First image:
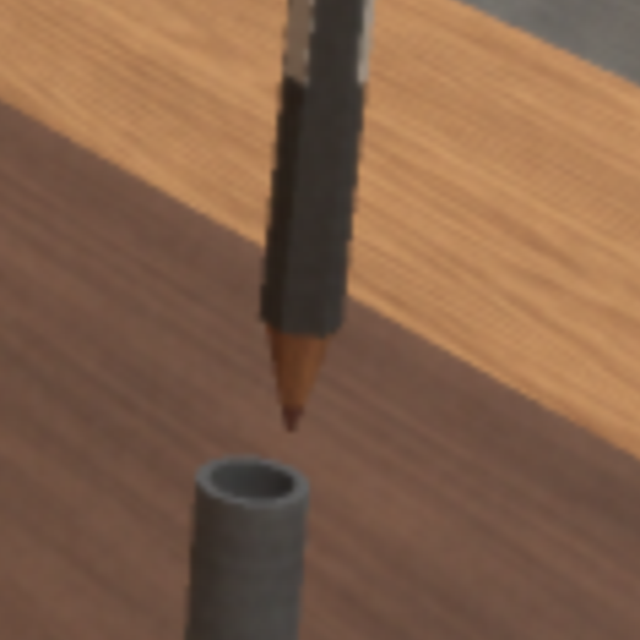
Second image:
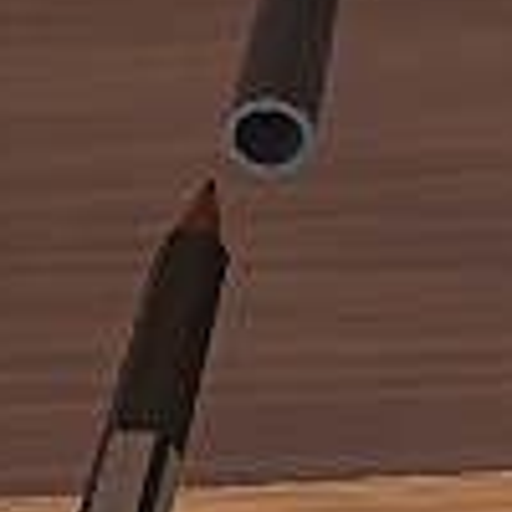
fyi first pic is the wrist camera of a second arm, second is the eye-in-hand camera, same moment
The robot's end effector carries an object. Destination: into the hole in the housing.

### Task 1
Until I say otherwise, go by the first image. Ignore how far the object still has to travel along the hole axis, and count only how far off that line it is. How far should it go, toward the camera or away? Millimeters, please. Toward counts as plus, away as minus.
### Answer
-5.2 mm
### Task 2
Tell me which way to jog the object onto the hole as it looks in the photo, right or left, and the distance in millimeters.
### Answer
Left, 3.8 millimeters
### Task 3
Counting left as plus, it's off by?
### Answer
-3.8 mm
